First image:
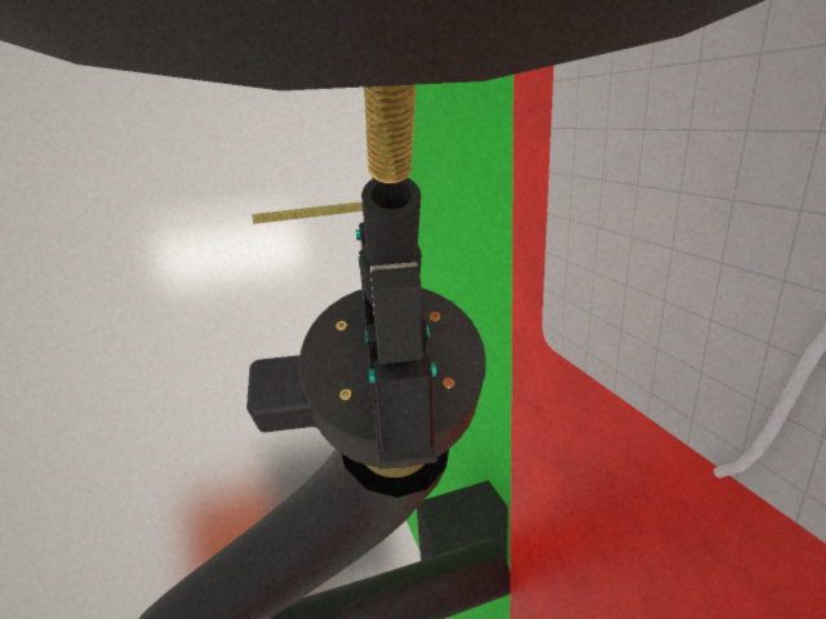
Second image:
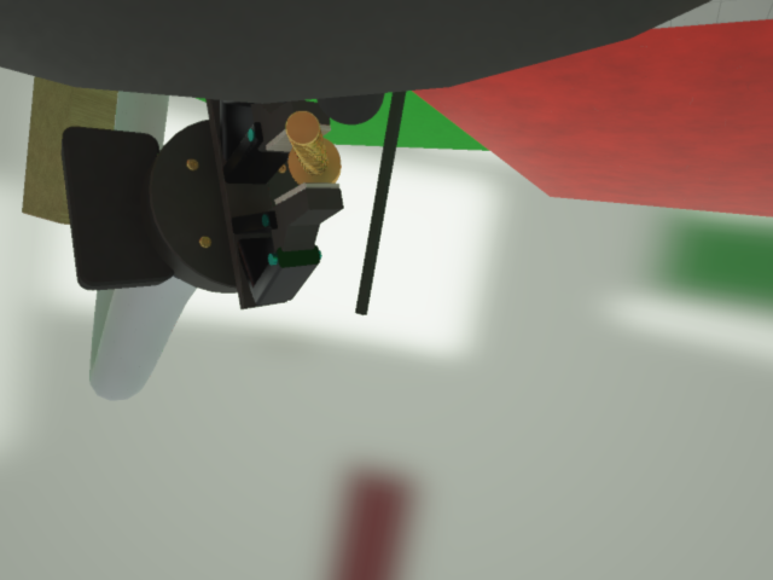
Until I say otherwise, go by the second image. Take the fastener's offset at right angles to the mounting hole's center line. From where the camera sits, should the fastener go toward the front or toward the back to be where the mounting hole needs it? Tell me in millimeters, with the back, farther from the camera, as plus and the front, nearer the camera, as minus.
+0.9 mm
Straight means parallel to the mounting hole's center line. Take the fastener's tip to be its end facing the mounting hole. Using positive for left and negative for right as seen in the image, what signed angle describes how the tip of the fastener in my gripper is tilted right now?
3°
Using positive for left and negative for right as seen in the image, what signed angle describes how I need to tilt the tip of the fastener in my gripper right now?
-3°
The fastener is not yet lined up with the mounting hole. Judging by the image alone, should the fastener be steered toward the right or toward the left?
Toward the right
